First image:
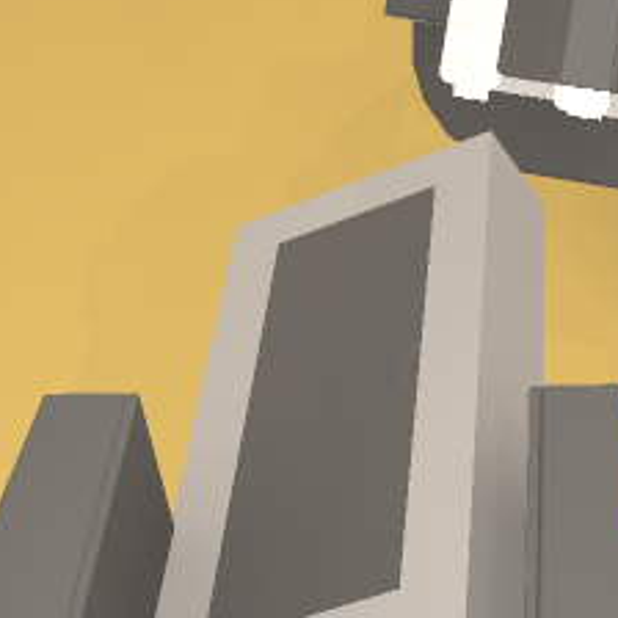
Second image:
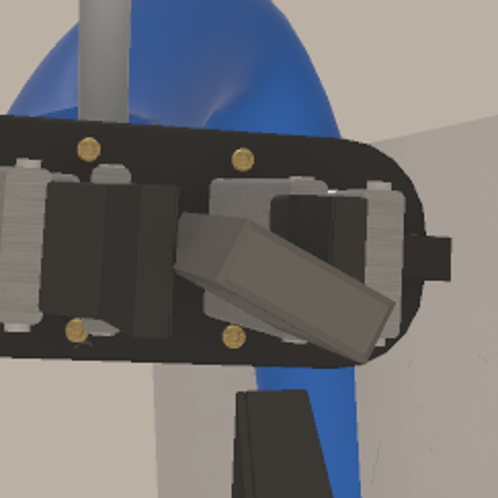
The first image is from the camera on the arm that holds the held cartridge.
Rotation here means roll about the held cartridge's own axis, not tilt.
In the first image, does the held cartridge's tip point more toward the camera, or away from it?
Away
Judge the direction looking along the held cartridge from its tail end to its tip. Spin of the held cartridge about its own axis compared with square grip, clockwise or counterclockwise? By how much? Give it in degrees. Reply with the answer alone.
Counterclockwise, 25°
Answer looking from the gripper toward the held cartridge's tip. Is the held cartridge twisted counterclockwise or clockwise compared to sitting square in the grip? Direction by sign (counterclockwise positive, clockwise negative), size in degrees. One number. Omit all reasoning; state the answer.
25
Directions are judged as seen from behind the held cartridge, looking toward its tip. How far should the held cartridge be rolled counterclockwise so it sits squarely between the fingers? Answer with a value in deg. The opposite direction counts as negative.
-25
